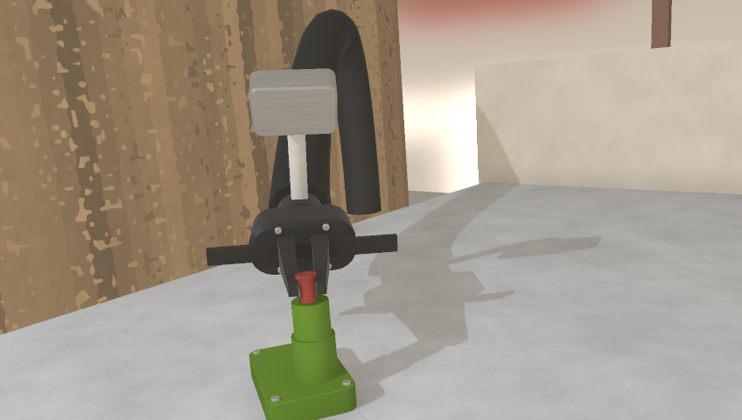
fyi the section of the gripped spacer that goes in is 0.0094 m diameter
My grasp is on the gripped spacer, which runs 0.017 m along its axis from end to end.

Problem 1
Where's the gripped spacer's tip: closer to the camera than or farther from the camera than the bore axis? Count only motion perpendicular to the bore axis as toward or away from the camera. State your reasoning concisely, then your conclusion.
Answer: Lower end at [309, 301], bore at [309, 299]
Gap along the axis ≈ 1.1 mm
Pushed straight in, it lands at [309, 303]
Its miss has a component of 3.0 px closer to the camera
Scale that way ≈ 0.55 px/mm
Offset = 3.0 / 0.55 = 5.5 mm
So: Closer
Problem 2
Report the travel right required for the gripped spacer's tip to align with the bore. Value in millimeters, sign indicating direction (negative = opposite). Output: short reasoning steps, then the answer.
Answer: Lower end at [309, 301], bore at [309, 299]
Gap along the axis ≈ 1.1 mm
Pushed straight in, it lands at [309, 303]
Its miss has a component of 0.9 px left
Scale that way ≈ 1.67 px/mm
Offset = 0.9 / 1.67 = 0.5 mm
So: 0.5
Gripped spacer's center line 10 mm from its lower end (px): [306, 284]
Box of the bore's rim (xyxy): [300, 296, 319, 303]
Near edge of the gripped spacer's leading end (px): [309, 303]
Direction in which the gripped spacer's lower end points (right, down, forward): [0.12, 0.99, 0.11]
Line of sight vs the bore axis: 71°
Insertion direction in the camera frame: [0.07, 0.98, 0.19]
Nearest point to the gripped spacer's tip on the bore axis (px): [309, 298]
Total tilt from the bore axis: 5°
